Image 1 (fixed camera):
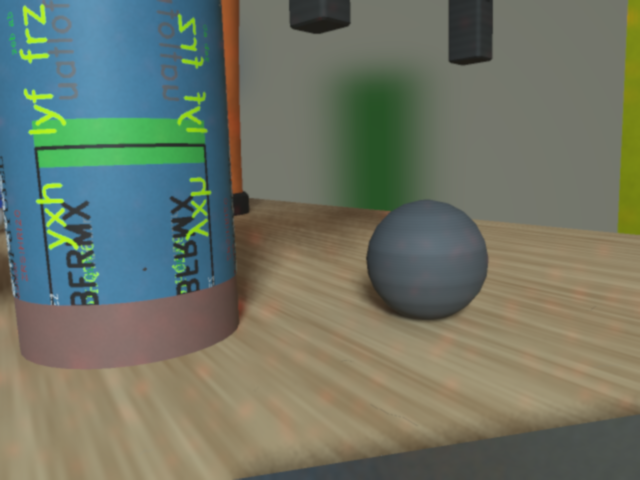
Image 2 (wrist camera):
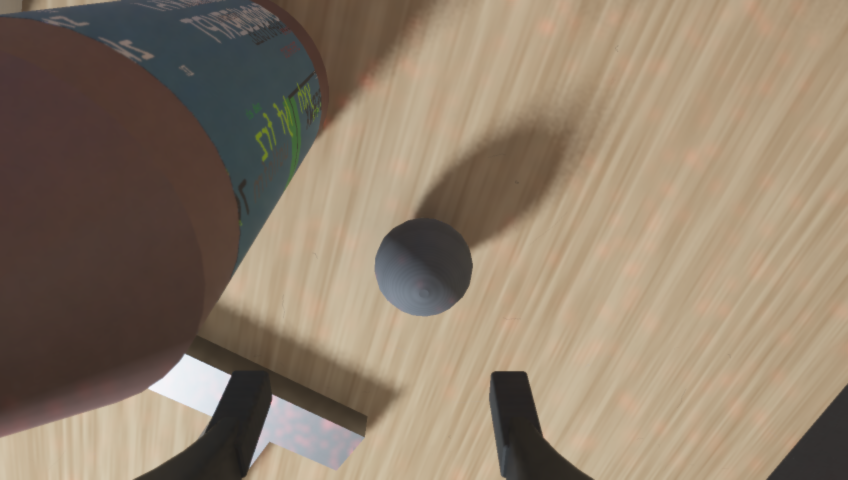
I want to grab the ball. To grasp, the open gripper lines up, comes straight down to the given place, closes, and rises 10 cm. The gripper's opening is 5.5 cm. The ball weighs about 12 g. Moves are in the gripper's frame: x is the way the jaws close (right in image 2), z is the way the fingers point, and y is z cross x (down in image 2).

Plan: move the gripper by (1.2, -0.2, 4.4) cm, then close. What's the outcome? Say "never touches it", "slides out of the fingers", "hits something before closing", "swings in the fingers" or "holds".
slides out of the fingers

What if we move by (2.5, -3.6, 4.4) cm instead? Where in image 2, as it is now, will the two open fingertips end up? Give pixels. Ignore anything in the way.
(377, 187) and (563, 187)

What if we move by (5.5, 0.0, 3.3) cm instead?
(477, 310) and (655, 310)

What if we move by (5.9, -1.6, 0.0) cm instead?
(511, 335) and (740, 335)

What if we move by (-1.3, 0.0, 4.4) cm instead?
(263, 290) and (433, 290)

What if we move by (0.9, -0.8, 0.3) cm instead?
(306, 351) and (526, 352)

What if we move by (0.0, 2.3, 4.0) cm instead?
(309, 356) and (471, 356)
